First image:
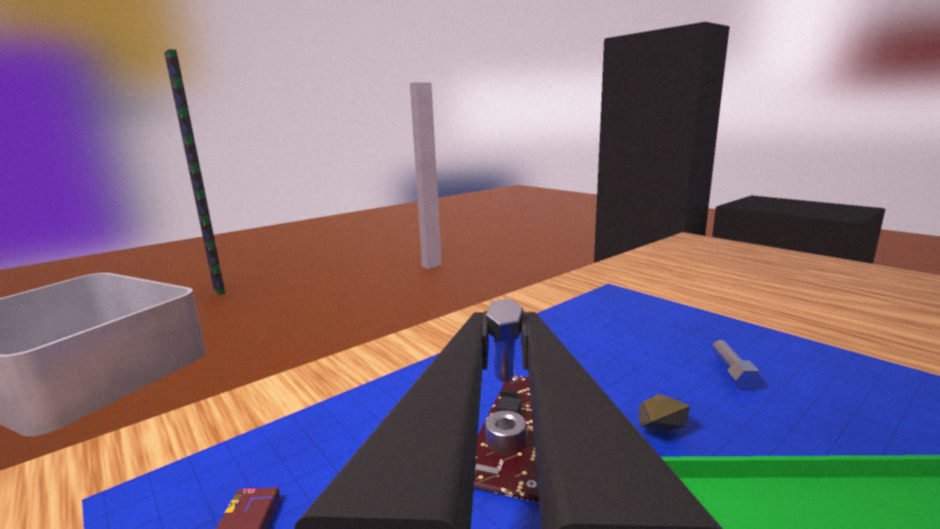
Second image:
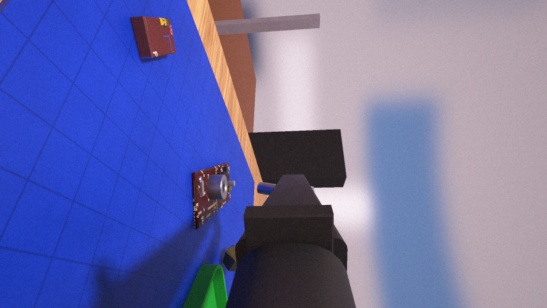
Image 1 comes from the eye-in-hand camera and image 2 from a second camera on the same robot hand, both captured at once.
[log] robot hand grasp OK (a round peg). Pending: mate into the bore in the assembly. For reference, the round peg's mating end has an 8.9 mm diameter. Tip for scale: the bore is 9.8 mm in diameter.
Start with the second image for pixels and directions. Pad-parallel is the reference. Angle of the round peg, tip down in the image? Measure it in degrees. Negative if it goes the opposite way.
-1
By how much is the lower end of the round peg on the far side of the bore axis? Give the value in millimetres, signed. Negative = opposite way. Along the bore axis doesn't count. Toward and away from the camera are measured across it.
-3.1
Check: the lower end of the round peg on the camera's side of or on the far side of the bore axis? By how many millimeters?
camera's side, 3.1 mm
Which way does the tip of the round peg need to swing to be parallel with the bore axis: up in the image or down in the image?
down
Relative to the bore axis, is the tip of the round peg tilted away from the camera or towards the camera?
away
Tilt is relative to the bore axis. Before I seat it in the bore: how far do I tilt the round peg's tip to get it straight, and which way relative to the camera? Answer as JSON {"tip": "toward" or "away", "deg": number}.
{"tip": "toward", "deg": 21}
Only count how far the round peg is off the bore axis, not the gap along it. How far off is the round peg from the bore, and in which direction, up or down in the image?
1.1 mm down
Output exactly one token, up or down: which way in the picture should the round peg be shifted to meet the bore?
up
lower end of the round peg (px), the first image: [504, 373]
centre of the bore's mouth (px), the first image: [505, 422]
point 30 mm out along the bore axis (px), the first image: [504, 365]
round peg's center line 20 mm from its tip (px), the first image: [504, 344]
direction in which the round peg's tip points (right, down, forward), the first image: [0.04, 0.76, 0.65]
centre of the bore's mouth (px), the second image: [224, 187]
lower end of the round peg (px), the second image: [259, 187]
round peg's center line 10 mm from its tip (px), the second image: [271, 189]
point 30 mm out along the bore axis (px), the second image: [263, 186]
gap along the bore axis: 27.9 mm
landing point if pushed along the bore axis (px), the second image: [223, 188]
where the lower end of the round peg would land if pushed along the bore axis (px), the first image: [505, 426]
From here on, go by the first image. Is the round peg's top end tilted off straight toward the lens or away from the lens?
Toward the lens, 23 degrees.
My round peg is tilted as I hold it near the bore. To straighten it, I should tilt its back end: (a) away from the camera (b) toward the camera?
a
